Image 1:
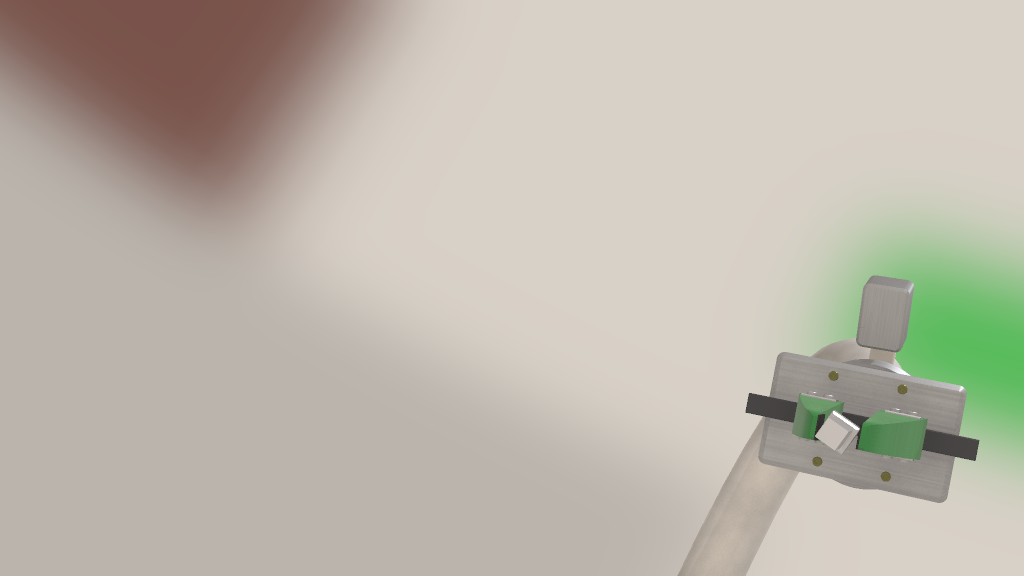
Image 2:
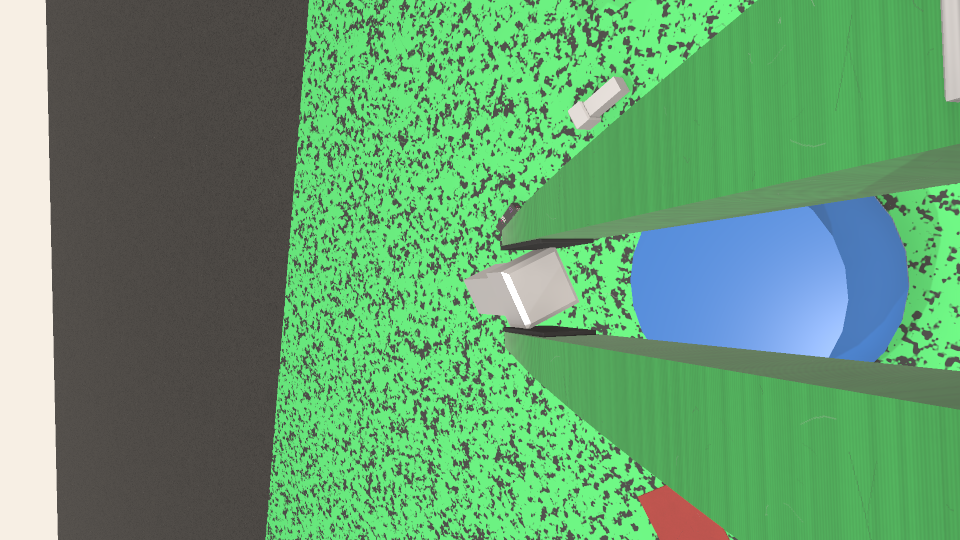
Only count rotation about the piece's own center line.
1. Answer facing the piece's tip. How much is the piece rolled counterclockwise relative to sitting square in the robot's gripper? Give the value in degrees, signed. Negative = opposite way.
-24

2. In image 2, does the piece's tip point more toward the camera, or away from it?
away

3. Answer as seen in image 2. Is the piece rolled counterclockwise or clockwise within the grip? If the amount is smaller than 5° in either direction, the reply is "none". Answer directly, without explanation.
counterclockwise

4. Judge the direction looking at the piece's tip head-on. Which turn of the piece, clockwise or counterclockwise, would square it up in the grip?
counterclockwise
